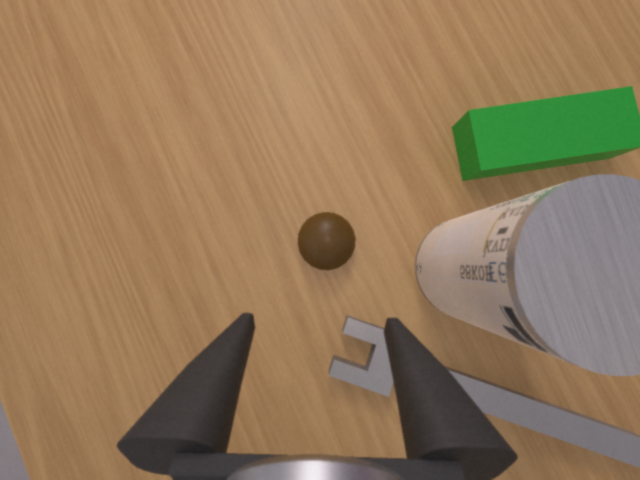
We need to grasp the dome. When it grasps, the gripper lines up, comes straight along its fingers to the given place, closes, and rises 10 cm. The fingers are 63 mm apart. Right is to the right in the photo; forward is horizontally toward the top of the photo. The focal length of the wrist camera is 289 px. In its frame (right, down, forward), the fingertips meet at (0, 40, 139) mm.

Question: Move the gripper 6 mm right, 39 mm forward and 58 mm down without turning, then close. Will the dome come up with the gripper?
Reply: No.

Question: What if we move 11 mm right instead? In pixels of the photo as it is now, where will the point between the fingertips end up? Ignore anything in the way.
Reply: (343, 322)

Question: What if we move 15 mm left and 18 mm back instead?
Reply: (288, 362)
